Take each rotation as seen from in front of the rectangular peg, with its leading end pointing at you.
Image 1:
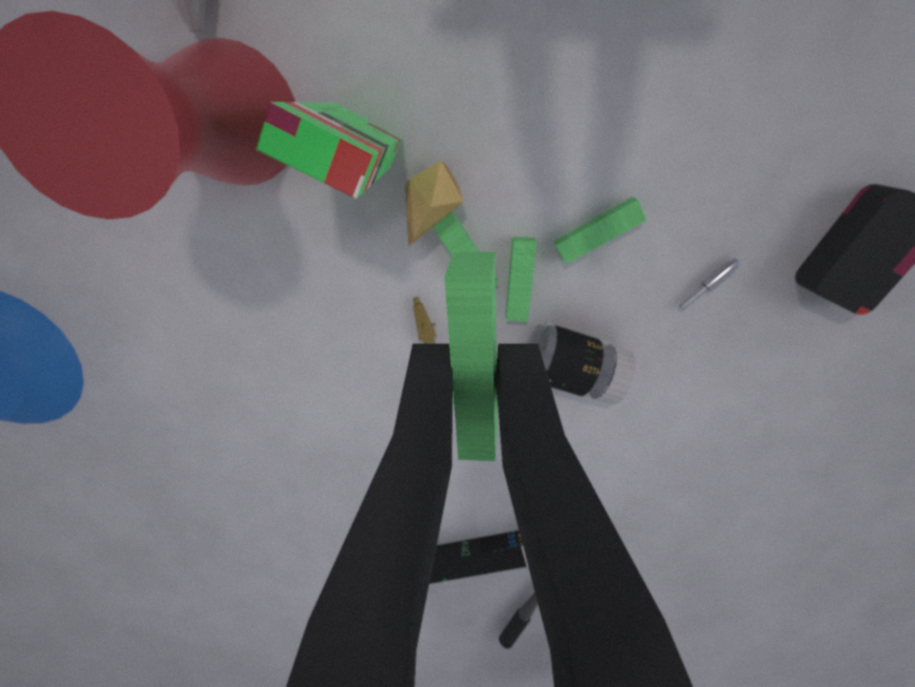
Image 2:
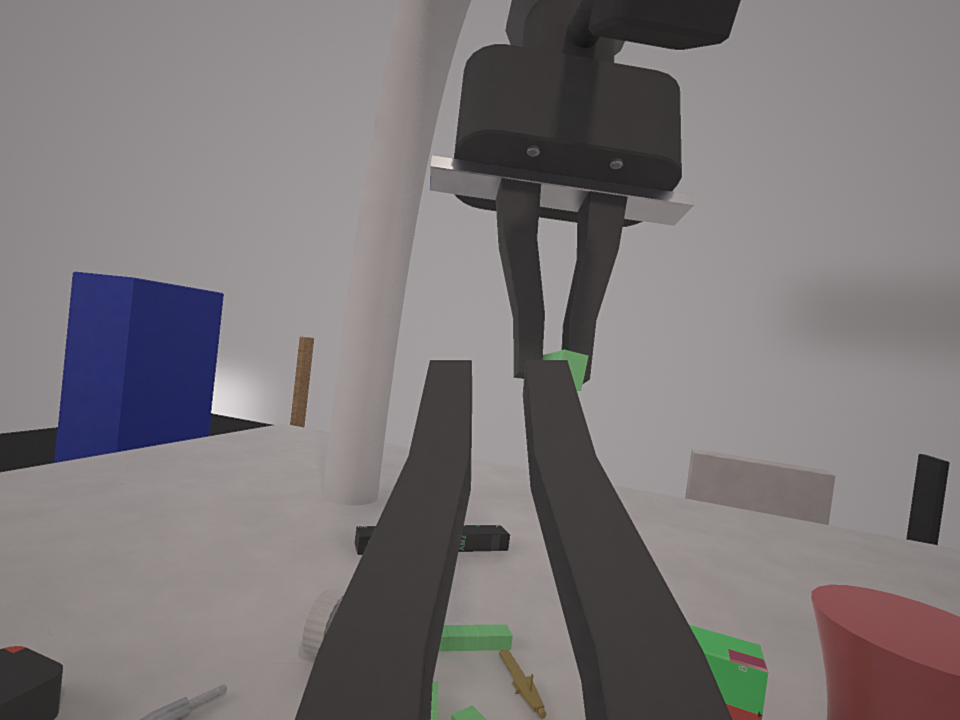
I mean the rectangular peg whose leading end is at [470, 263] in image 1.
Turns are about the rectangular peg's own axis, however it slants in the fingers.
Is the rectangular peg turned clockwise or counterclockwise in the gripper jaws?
Clockwise
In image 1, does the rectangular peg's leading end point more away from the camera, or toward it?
Toward
